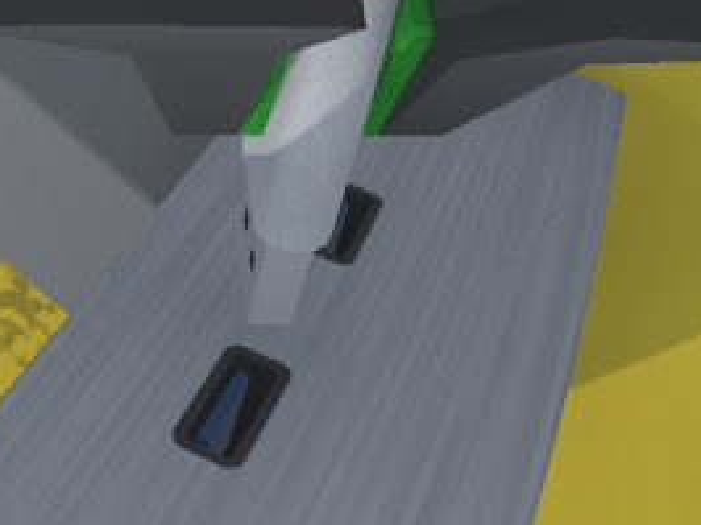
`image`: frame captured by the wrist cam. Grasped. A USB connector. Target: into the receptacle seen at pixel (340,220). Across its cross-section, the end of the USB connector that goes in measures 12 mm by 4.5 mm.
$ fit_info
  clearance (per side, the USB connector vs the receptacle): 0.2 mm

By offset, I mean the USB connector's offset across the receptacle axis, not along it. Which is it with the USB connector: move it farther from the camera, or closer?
Move it farther from the camera, 18.8 mm.
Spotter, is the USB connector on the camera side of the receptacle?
Yes
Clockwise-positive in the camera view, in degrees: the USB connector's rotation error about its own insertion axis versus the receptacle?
-29°
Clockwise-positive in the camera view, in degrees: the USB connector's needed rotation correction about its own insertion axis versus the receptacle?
29°
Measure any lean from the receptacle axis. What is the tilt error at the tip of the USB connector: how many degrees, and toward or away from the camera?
5° away from the camera
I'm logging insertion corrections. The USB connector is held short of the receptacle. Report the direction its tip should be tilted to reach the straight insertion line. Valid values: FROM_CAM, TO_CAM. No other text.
TO_CAM
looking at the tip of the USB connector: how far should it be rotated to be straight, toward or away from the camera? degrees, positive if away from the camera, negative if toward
-5°
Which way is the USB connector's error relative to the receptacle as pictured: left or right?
Left
